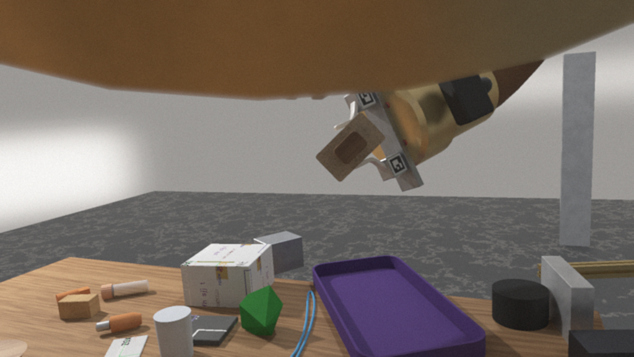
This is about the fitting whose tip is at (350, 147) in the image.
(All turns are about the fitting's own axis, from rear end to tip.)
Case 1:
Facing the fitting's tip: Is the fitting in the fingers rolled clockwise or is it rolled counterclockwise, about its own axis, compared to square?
Counterclockwise

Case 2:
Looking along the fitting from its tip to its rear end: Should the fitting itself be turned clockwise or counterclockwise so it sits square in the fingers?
Clockwise

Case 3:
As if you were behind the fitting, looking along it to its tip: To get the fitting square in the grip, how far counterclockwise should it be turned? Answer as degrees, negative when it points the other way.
+19

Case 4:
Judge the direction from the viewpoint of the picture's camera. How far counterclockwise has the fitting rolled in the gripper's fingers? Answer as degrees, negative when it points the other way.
+19
